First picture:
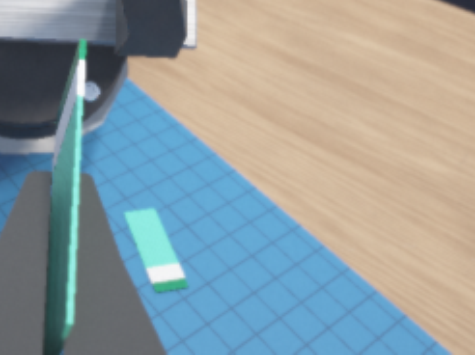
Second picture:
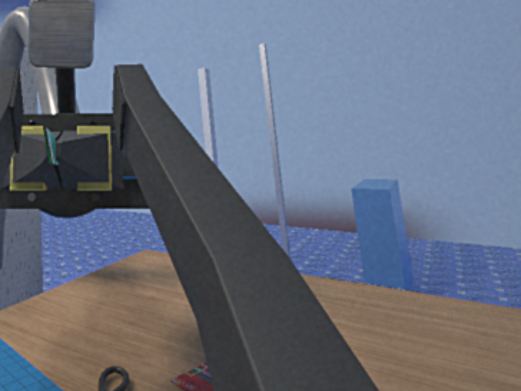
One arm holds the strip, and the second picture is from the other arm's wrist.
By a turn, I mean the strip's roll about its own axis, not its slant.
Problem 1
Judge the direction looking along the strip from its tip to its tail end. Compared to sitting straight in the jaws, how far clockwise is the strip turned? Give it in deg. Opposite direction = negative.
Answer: -11.4

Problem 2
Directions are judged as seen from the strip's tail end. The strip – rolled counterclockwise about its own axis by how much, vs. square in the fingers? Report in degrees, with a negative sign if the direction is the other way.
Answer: -11.4

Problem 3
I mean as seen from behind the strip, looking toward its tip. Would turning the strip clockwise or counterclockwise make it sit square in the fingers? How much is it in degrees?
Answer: counterclockwise, 11.4 degrees

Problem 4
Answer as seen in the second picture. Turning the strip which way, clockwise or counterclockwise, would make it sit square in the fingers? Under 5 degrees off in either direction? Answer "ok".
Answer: clockwise
